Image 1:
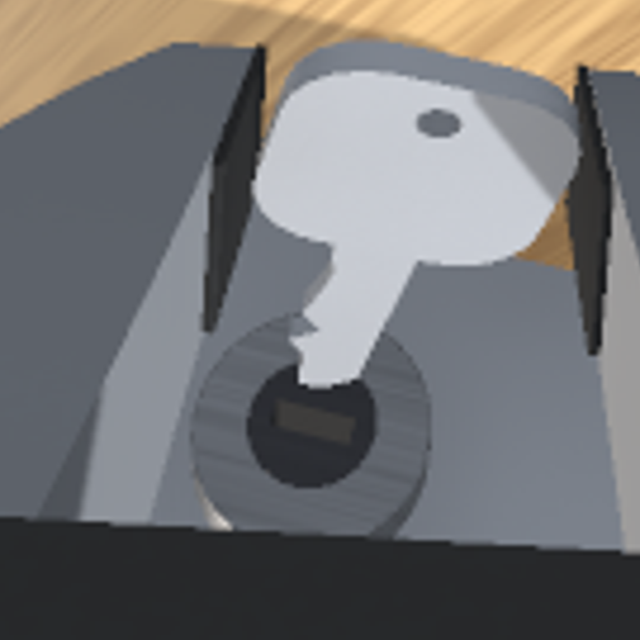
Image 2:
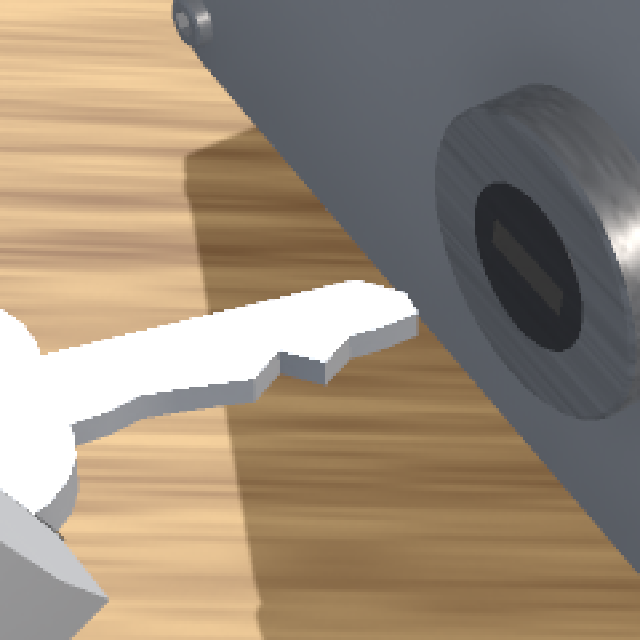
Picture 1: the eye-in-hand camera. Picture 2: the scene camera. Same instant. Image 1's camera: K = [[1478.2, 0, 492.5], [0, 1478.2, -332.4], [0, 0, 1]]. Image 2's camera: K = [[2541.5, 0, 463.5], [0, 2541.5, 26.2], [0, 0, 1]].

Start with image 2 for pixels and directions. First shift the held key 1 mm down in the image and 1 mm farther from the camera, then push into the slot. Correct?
No. Tilt the held key's back end 11 deg down in the image and 8 deg closer to the camera, pivoting on its tip. Twist it 11 deg clockwise, as seen from its back end. Then make that move, and push it straight in.
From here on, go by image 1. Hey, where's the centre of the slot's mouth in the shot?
(312, 421)
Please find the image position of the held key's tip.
(311, 375)
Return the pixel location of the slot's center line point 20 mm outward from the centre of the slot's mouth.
(313, 322)
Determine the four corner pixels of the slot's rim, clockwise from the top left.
(277, 399), (355, 418), (348, 444), (268, 424)
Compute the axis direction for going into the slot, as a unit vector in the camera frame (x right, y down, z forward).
[-0.08, 0.81, 0.58]
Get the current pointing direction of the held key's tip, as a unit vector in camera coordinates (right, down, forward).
[-0.30, 0.75, 0.59]
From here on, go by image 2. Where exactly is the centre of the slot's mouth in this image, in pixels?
(527, 266)
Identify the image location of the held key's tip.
(411, 314)
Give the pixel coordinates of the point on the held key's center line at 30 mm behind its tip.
(29, 408)
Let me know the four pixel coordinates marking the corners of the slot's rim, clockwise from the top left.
(495, 217), (563, 292), (559, 317), (492, 242)
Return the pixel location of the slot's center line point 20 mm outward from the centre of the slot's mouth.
(314, 366)
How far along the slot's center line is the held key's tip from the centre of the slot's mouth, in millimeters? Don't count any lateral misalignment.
11 mm
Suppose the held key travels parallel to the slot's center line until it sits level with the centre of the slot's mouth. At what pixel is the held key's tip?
(527, 259)
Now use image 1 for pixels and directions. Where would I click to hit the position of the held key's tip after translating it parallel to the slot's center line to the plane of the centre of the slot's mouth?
(311, 428)
